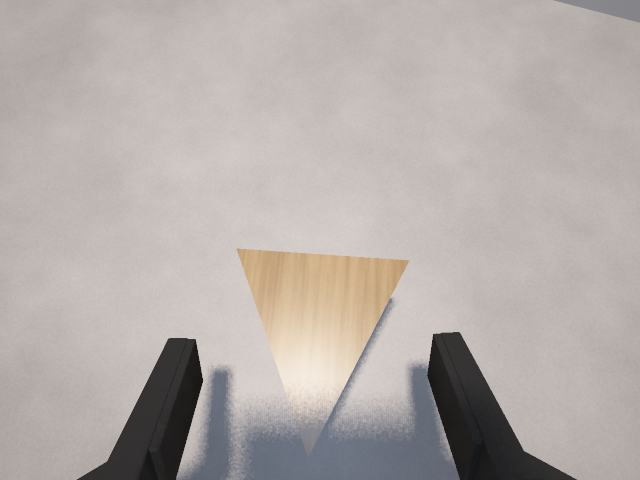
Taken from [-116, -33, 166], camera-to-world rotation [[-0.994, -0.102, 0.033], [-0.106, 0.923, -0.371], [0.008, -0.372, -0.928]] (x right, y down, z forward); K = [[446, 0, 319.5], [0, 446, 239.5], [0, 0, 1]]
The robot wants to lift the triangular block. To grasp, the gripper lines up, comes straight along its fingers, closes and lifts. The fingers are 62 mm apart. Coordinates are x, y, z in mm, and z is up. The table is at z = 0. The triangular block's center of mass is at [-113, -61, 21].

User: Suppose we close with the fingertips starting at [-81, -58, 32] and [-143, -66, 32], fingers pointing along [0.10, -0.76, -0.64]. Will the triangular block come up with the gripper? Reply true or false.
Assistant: true
